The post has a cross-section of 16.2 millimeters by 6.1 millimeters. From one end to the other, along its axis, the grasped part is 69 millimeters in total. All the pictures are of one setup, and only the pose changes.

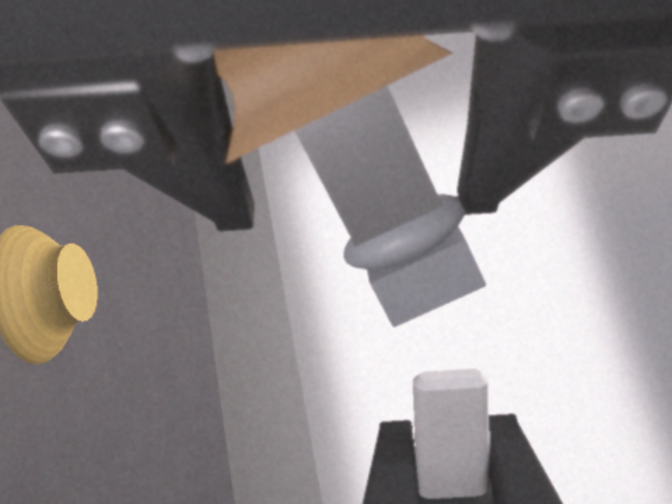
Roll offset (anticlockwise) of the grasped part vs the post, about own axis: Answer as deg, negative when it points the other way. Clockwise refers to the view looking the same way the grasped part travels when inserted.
2
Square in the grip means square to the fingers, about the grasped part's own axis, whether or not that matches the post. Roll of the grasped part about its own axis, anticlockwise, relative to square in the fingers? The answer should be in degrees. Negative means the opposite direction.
2
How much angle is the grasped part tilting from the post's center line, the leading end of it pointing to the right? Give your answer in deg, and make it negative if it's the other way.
22
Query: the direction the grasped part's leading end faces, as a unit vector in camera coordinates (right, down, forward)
[0.44, 0.86, 0.27]

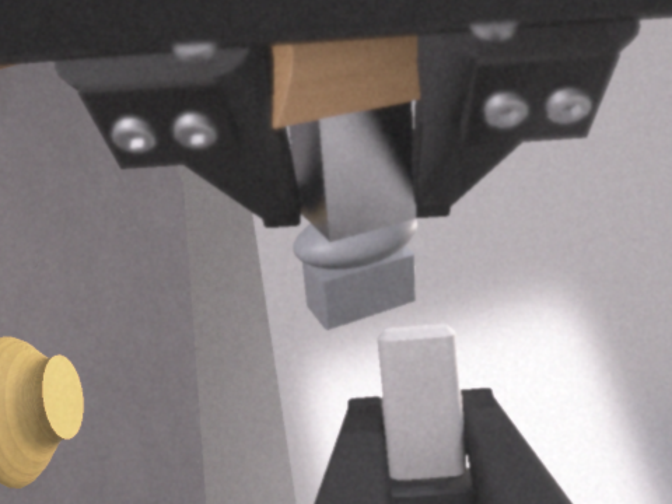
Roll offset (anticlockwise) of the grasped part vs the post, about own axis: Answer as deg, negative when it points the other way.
25
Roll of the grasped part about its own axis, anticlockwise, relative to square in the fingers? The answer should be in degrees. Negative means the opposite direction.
25
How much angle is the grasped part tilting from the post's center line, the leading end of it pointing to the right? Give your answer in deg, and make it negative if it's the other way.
-2
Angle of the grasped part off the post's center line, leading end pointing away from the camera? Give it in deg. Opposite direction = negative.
22
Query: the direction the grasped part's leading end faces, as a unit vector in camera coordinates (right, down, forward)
[0.07, 0.93, 0.36]

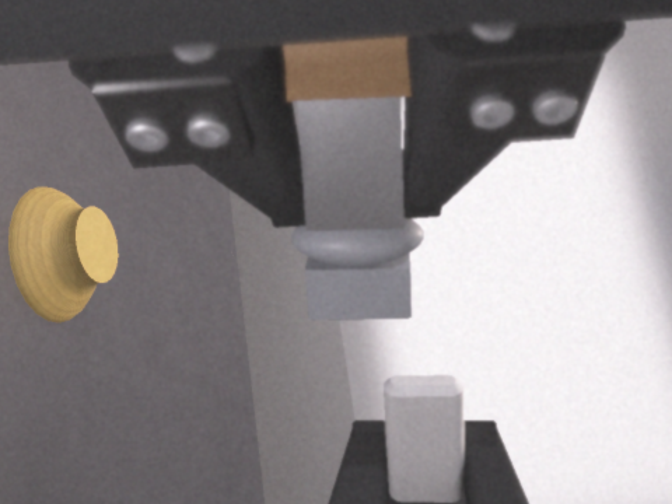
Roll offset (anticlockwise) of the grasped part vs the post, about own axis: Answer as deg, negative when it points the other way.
1
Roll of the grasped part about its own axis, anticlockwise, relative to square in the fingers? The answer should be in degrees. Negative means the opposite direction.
-3
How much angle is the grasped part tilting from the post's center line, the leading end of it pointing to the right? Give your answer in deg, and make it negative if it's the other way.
-1
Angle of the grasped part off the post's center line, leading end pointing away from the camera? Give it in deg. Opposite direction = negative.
-4
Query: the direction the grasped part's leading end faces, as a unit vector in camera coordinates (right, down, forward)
[0.05, 0.95, 0.30]

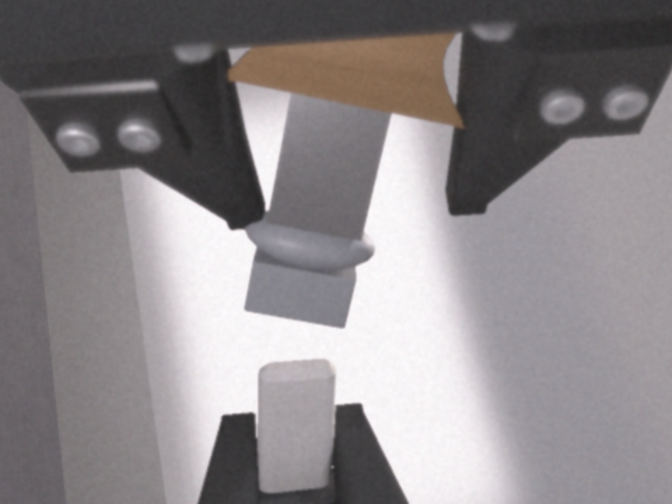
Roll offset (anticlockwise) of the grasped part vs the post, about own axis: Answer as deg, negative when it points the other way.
-10
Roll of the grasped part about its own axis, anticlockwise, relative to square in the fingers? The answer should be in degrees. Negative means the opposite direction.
1
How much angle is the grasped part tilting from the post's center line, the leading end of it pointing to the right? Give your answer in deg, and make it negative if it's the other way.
-9
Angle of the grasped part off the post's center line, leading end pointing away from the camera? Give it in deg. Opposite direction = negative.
-2
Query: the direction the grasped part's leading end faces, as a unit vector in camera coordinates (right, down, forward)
[-0.21, 0.94, 0.28]

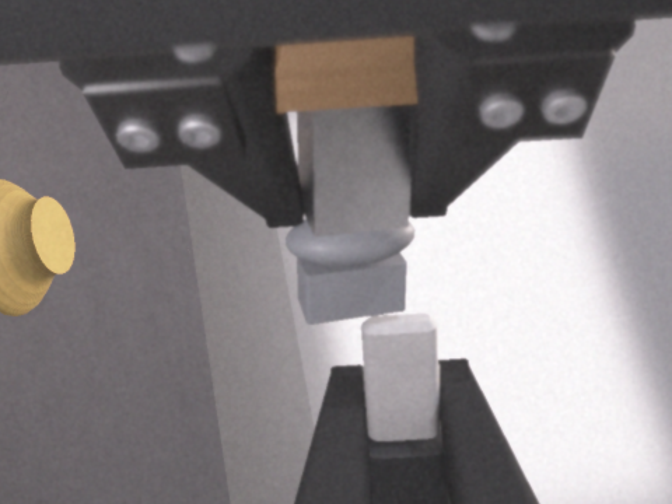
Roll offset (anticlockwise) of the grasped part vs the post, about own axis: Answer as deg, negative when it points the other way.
14
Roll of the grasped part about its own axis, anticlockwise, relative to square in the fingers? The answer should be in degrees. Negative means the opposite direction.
14
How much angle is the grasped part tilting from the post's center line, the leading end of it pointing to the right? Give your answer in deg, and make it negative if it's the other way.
-4
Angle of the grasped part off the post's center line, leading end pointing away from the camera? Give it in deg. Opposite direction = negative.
-1
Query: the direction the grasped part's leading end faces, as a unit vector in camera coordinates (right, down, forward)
[0.00, 0.94, 0.34]

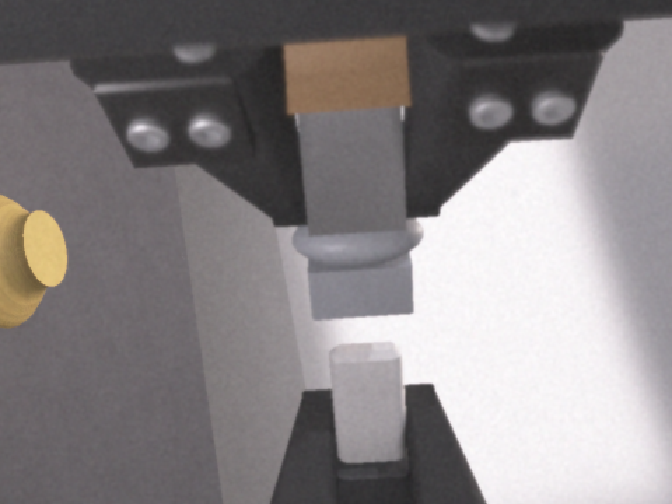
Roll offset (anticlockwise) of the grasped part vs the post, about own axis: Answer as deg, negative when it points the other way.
0
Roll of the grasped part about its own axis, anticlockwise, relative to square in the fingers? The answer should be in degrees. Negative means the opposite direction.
0
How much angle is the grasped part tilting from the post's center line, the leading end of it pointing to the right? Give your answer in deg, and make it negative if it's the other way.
0
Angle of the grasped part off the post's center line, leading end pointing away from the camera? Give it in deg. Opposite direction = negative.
0
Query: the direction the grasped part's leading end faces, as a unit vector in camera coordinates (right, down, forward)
[0.07, 0.93, 0.36]

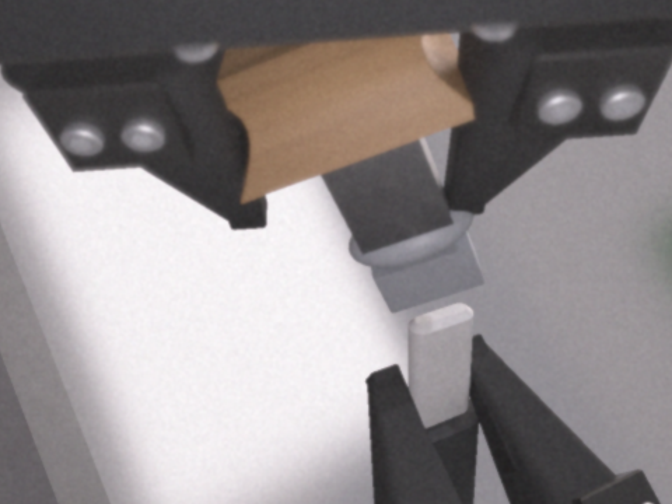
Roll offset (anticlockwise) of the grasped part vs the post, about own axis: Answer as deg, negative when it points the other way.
-24
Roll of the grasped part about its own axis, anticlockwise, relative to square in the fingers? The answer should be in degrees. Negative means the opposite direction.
1
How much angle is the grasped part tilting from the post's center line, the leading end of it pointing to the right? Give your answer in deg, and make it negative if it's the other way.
18
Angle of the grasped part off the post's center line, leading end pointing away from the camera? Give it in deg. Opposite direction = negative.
13
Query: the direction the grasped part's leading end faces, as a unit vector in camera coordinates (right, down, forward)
[0.38, 0.76, 0.53]

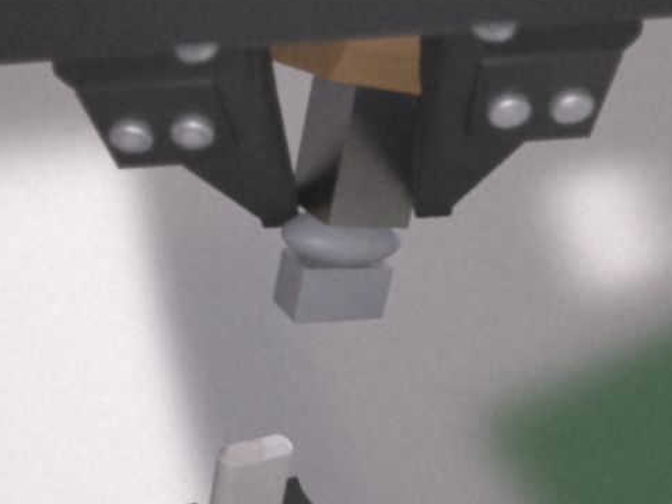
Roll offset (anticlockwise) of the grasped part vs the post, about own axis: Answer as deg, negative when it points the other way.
-3
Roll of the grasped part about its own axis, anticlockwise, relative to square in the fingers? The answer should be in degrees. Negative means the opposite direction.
30
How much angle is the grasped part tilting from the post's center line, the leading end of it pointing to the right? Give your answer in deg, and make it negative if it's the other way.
-1
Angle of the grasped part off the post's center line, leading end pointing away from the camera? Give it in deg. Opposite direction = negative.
0
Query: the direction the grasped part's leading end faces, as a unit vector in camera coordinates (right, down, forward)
[-0.20, 0.96, 0.19]
